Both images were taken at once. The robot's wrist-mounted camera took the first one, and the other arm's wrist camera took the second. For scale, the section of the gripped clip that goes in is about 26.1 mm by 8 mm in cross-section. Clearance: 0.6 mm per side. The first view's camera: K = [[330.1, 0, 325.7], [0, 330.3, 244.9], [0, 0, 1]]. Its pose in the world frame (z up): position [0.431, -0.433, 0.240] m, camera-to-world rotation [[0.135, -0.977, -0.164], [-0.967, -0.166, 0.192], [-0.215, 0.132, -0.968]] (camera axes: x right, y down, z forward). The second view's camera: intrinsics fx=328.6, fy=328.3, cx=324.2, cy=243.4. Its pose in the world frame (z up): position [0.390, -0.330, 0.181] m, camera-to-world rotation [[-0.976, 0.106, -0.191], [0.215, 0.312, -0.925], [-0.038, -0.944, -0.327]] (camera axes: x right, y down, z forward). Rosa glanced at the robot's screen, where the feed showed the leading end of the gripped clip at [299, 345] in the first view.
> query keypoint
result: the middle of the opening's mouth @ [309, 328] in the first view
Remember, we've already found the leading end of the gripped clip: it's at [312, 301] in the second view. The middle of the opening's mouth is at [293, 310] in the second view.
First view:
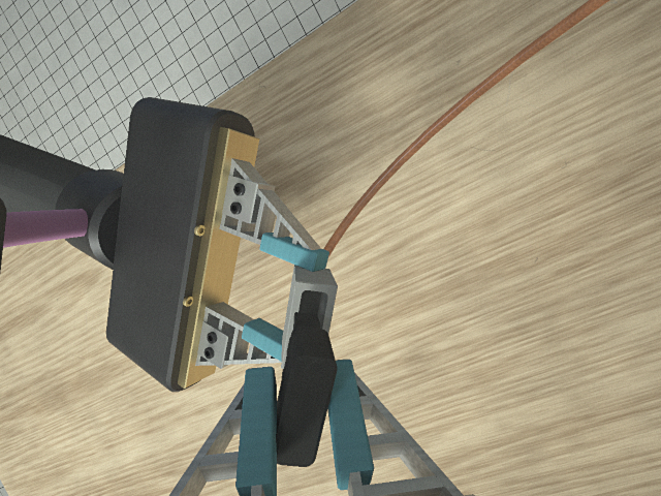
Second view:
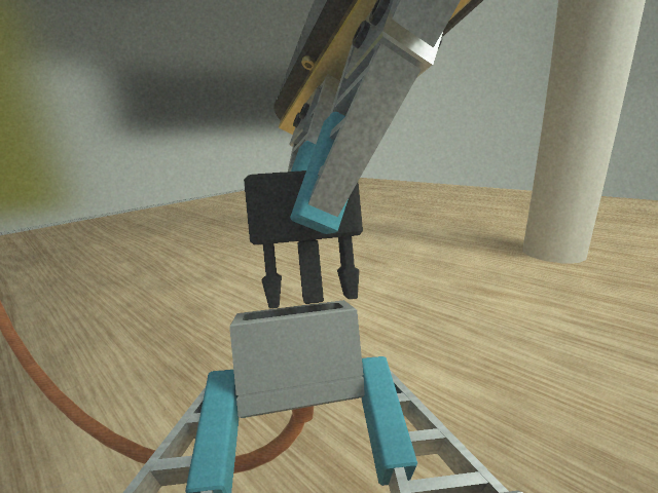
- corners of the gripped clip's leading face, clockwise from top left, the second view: [270, 303], [352, 294], [358, 298], [268, 308]
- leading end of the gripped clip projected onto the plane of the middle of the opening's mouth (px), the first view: [299, 342]
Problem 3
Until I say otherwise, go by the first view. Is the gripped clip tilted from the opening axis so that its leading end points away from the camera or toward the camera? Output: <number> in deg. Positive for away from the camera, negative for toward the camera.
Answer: 0
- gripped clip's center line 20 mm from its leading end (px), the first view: [301, 379]
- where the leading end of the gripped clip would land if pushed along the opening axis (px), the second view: [313, 310]
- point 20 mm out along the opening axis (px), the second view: [286, 239]
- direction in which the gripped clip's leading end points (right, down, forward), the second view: [0.10, 1.00, 0.00]
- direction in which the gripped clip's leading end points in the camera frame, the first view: [-0.11, -0.19, 0.98]
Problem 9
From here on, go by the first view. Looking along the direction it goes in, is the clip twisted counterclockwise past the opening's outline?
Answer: No.
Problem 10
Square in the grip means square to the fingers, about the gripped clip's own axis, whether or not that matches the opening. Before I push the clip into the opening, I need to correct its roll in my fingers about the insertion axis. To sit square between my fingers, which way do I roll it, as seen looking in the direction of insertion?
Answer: Counterclockwise
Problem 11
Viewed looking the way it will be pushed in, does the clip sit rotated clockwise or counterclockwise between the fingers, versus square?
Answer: clockwise
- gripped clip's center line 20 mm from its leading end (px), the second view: [305, 228]
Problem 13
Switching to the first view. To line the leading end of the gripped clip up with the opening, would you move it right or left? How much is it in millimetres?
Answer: 3.8 mm right
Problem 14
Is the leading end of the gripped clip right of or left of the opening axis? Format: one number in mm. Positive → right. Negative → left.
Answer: -3.8
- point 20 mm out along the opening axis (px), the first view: [313, 358]
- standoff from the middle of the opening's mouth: 2.5 mm
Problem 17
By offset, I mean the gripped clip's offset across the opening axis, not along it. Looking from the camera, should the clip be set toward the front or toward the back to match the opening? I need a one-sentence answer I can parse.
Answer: It should be set toward the front.
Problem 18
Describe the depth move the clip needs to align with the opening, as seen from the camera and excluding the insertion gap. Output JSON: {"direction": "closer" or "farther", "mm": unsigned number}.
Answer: {"direction": "closer", "mm": 4.6}
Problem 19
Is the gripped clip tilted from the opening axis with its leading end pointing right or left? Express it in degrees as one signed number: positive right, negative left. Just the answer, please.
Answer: 0
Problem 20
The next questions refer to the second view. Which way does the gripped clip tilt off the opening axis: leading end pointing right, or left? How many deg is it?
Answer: 0°
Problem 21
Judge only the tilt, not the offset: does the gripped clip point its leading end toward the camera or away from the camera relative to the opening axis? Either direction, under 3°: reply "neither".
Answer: neither
